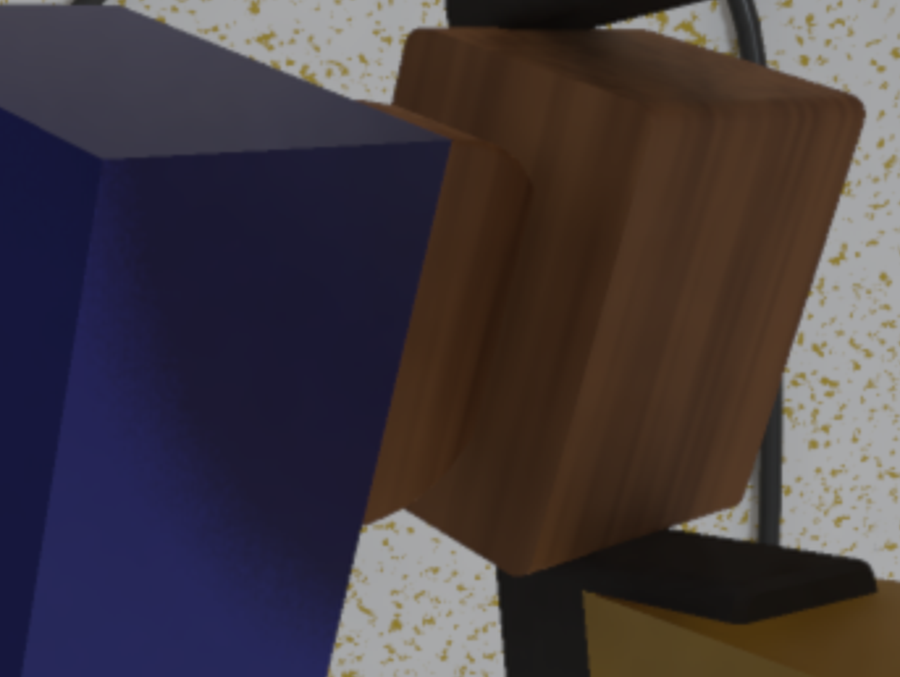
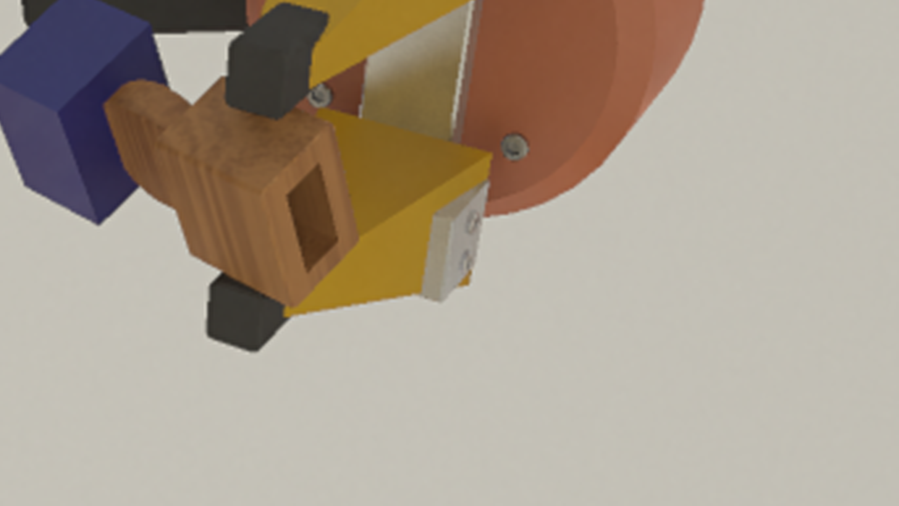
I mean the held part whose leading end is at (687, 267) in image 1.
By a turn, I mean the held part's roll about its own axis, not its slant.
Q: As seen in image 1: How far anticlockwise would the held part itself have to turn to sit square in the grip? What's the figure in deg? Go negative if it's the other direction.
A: 24

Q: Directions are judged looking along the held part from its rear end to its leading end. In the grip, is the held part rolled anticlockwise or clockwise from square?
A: clockwise
